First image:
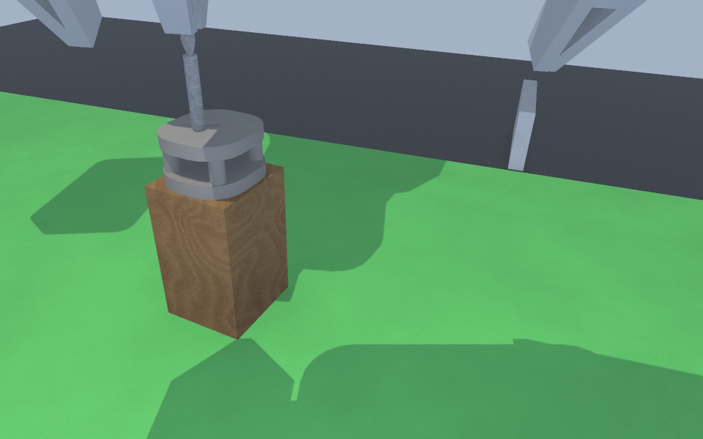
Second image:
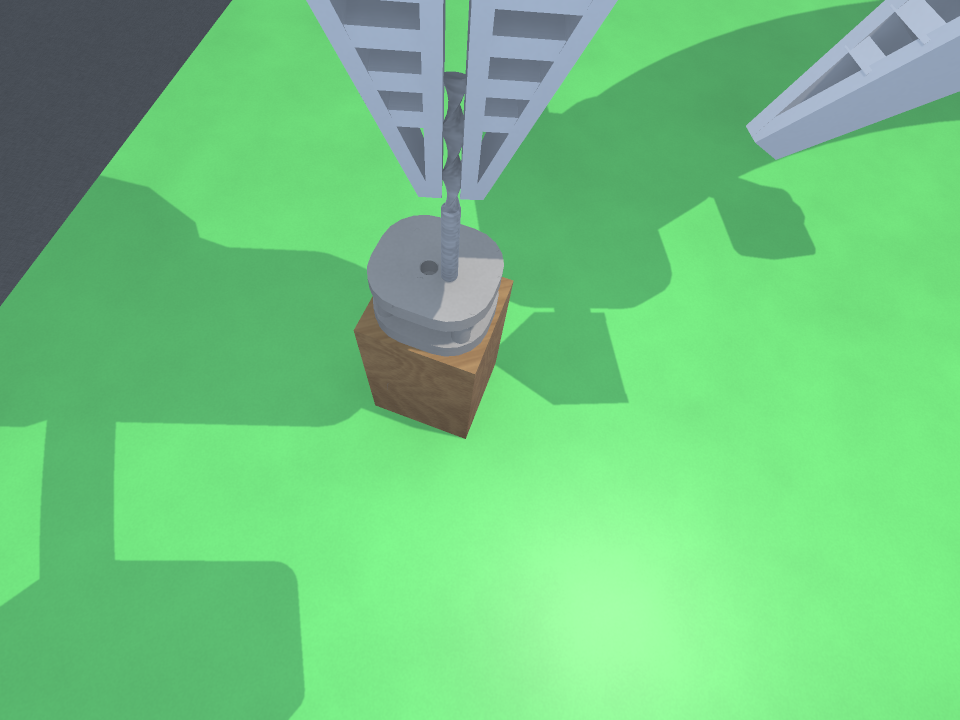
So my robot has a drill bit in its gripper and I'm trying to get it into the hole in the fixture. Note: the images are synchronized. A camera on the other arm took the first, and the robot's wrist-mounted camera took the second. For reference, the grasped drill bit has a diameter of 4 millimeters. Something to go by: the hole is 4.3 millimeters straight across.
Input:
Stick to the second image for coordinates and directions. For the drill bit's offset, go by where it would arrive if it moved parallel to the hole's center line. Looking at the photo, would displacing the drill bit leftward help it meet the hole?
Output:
Yes
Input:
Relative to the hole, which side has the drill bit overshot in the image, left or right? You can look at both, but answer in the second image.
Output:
Right
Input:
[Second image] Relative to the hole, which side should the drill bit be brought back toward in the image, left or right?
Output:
Left
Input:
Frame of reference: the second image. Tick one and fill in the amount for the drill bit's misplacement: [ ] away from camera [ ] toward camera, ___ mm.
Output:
Toward camera, 2.6 mm
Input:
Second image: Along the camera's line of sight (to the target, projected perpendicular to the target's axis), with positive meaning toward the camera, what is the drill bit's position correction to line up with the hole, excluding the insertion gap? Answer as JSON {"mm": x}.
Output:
{"mm": -2.6}
